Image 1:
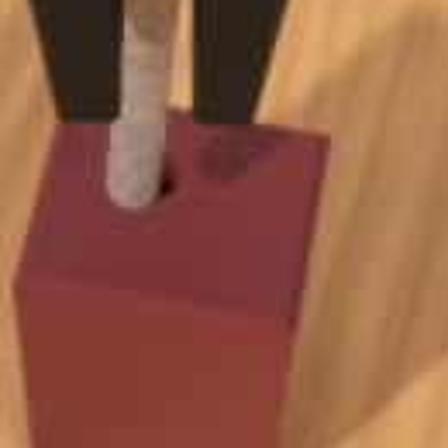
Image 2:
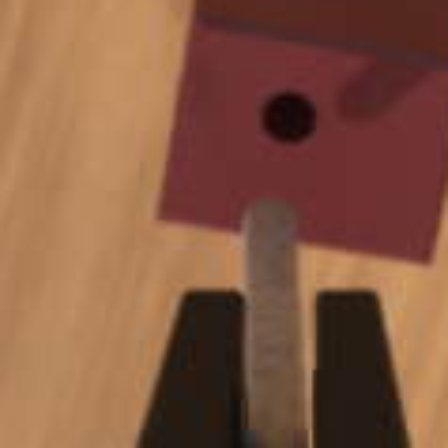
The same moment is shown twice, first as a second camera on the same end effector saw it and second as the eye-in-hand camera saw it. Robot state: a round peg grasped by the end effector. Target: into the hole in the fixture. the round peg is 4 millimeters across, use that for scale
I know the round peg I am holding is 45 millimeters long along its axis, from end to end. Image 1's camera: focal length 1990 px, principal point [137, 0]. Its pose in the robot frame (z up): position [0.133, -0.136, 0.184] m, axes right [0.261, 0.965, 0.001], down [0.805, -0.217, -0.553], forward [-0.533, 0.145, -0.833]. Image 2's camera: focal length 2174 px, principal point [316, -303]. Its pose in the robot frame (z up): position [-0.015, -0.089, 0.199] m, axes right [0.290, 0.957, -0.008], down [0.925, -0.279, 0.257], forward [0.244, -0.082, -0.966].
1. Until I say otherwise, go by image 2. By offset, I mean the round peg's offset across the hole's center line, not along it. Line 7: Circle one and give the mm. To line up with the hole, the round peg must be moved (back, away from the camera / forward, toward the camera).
Forward, toward the camera, 5.2 mm

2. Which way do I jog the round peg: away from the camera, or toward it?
toward

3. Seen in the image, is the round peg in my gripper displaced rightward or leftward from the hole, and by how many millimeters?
Leftward, 1.1 mm

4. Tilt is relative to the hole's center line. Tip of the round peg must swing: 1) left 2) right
2
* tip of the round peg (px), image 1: [132, 188]
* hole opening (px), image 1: [151, 175]
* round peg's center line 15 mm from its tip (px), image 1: [142, 88]
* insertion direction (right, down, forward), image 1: [0.00, 0.55, 0.83]
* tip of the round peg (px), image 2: [269, 220]
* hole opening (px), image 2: [289, 117]
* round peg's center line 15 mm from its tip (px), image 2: [273, 323]
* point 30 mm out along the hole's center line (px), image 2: [279, 317]
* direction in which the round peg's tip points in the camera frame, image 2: [-0.04, -0.26, 0.97]
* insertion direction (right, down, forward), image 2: [0.01, -0.26, 0.97]
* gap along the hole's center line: 7.3 mm
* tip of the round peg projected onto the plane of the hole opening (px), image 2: [272, 176]
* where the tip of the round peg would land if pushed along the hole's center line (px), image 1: [132, 231]

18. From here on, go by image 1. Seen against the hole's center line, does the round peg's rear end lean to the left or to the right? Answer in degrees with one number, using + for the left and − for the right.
-3

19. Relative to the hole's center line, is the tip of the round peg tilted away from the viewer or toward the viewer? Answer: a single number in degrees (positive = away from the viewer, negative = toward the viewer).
0
